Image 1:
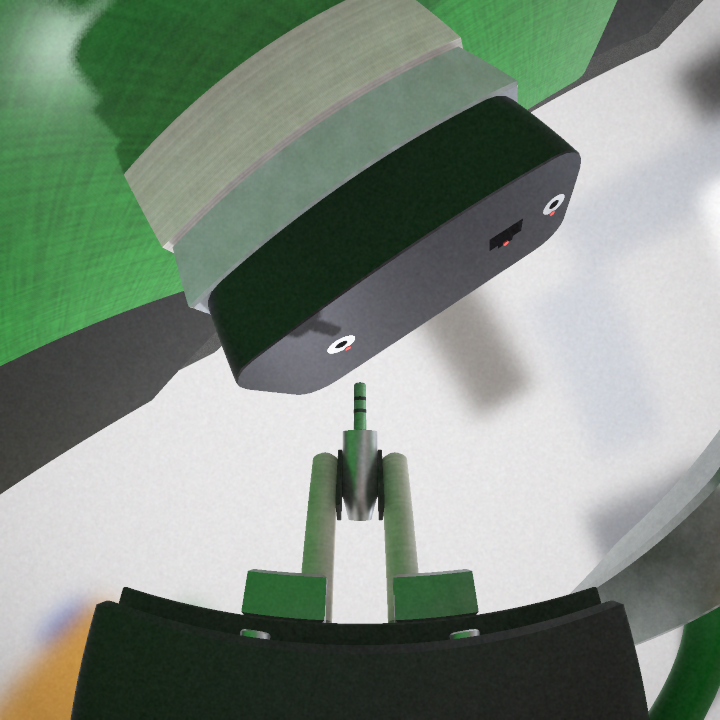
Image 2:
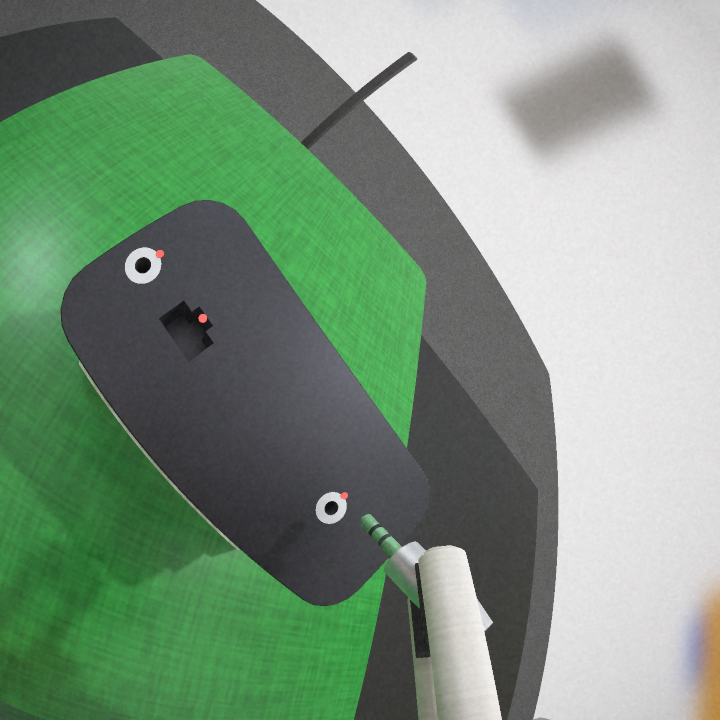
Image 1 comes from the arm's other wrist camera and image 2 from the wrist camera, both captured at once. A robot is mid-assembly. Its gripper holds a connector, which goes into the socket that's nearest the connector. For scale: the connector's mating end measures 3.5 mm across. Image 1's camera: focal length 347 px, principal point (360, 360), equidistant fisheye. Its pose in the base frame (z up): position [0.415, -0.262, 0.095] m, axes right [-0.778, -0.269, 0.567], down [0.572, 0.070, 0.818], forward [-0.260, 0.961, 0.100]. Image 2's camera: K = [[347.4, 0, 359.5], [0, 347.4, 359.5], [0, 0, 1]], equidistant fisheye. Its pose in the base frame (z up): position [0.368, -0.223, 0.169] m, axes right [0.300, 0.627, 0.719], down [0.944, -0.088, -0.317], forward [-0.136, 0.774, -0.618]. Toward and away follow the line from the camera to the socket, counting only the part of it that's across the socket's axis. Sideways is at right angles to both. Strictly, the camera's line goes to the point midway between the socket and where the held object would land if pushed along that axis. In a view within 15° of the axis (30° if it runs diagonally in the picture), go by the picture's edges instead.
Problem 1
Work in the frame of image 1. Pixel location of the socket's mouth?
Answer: (341, 344)
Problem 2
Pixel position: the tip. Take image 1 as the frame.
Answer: (359, 383)
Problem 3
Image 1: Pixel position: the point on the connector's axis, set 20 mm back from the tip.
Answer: (359, 453)
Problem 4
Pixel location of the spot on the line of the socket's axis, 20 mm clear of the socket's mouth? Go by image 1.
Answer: (374, 404)
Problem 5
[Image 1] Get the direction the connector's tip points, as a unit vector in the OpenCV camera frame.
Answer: [0.00, -0.95, 0.32]
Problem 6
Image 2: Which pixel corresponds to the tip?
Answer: (364, 518)
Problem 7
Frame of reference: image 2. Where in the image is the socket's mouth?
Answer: (331, 508)
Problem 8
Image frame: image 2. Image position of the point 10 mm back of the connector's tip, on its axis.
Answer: (390, 545)
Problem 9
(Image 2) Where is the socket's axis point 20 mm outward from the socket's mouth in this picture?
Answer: (370, 533)
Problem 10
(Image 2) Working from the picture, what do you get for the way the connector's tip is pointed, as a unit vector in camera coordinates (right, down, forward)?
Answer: [-0.57, -0.37, 0.73]
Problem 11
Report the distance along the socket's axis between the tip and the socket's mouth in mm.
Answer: 12.1 mm
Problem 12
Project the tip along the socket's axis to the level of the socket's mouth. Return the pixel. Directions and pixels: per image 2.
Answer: (341, 504)
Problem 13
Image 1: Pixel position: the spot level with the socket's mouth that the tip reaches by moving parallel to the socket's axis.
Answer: (340, 348)
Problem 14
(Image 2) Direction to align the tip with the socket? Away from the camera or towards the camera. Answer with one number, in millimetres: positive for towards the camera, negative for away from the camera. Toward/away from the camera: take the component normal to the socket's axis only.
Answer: 2.0
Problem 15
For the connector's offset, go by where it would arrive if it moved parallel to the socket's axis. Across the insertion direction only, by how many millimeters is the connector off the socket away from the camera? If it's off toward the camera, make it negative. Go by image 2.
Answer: +2.0 mm
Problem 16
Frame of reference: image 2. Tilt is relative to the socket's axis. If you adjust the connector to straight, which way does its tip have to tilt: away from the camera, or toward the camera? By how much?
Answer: Away from the camera, 24 degrees
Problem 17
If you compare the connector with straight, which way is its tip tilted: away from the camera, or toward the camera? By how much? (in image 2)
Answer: Toward the camera, 24 degrees
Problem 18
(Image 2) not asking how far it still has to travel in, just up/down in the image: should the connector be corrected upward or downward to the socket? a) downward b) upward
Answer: a
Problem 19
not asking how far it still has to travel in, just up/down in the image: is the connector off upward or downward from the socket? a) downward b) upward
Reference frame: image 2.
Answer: b
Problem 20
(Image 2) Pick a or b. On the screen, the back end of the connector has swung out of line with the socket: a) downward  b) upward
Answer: a
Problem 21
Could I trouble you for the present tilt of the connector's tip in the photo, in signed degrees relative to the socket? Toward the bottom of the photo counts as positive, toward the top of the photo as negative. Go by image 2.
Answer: -15°
